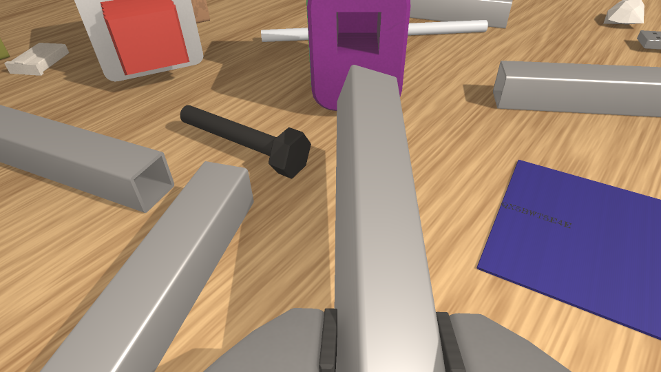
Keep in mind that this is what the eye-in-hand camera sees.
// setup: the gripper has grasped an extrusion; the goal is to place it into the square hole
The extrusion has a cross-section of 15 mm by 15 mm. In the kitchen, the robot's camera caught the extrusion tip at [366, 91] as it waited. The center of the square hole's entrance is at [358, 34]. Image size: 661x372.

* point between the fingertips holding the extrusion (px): [385, 325]
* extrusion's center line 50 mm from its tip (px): [374, 211]
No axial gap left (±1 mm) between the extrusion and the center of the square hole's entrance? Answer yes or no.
no
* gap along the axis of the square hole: 29.9 mm
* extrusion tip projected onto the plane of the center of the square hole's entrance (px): [364, 49]
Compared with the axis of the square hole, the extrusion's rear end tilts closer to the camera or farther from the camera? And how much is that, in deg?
farther, 3°
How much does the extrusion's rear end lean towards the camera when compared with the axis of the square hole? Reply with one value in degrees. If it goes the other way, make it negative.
-3
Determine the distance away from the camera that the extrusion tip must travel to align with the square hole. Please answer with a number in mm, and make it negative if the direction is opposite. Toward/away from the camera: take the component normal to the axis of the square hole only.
-5.9
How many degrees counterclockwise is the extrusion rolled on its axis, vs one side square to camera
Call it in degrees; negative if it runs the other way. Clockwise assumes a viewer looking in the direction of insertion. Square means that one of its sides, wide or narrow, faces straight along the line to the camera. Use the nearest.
-24
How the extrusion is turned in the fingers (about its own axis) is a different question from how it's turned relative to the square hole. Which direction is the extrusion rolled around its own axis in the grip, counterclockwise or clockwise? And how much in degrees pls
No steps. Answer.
clockwise, 19°
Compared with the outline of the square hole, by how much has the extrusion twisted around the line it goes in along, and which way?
Clockwise, 19°.
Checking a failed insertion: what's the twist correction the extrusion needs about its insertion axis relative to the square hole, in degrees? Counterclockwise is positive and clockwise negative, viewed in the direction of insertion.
19°
